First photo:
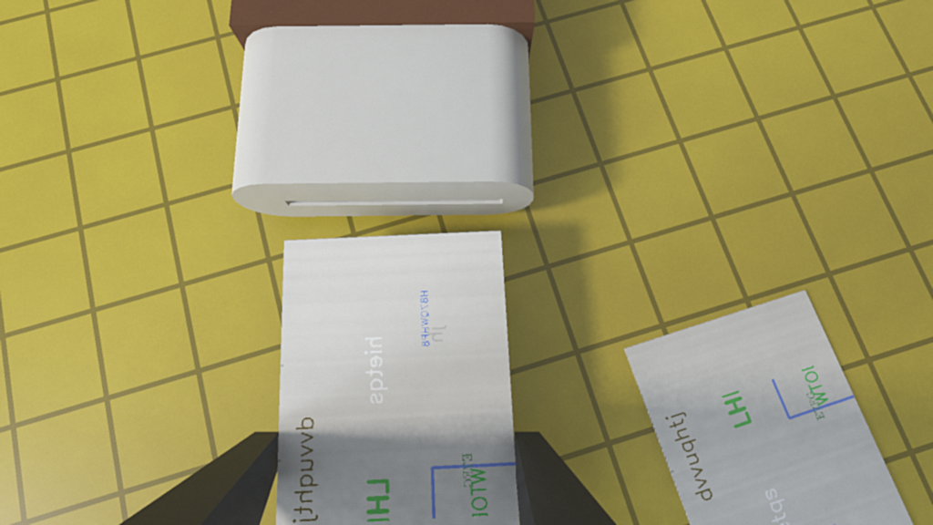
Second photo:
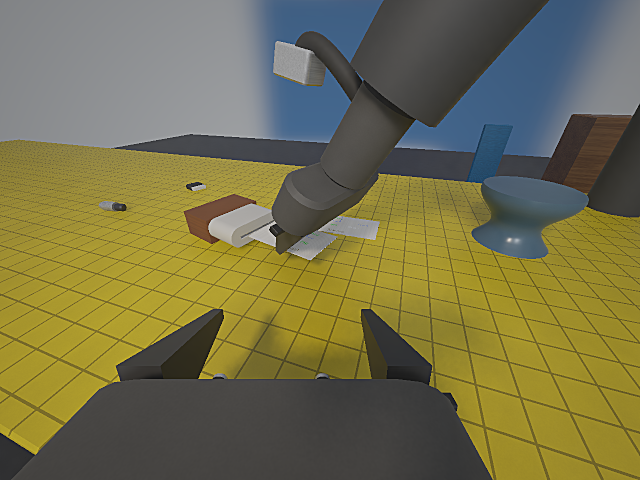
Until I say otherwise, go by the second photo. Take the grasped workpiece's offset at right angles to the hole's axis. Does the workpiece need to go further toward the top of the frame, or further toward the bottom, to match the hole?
Further toward the bottom
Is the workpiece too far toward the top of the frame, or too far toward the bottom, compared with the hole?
Too far toward the top
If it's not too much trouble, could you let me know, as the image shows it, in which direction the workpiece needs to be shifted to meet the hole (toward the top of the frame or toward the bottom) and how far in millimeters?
Toward the bottom of the frame, 4.4 mm
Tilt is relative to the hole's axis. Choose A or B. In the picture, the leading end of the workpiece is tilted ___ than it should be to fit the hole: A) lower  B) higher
A
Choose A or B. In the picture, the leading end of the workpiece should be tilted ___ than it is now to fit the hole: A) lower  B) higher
B
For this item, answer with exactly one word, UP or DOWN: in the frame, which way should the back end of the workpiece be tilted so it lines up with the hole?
DOWN
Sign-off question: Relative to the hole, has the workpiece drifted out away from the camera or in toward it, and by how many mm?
In toward the camera, 2.9 mm
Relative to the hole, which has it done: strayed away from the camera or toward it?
toward
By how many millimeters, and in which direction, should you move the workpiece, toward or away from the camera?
2.9 mm away from the camera
